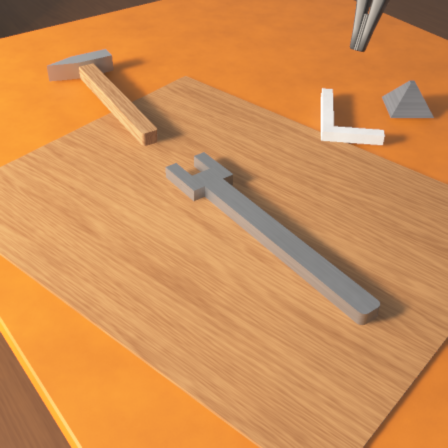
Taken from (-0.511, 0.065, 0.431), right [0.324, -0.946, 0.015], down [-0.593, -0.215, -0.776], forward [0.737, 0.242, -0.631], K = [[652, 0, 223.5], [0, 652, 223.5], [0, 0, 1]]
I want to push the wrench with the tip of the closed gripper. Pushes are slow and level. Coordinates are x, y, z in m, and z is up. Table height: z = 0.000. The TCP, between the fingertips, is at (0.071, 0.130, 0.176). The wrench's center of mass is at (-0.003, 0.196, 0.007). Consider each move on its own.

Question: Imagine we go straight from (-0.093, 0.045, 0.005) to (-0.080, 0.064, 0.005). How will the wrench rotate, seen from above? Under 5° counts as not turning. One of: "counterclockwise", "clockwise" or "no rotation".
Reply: no rotation

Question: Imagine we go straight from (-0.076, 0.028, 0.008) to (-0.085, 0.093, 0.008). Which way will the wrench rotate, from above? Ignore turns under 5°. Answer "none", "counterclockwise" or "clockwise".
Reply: clockwise

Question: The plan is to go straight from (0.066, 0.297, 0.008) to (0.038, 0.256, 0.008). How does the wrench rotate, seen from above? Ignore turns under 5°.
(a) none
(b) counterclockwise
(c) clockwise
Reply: a

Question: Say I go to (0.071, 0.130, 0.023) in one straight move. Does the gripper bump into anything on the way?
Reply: No.

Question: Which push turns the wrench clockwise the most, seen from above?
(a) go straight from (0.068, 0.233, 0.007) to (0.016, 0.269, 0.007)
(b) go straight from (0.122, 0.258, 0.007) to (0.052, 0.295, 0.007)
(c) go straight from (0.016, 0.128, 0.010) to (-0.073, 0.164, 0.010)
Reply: (c)
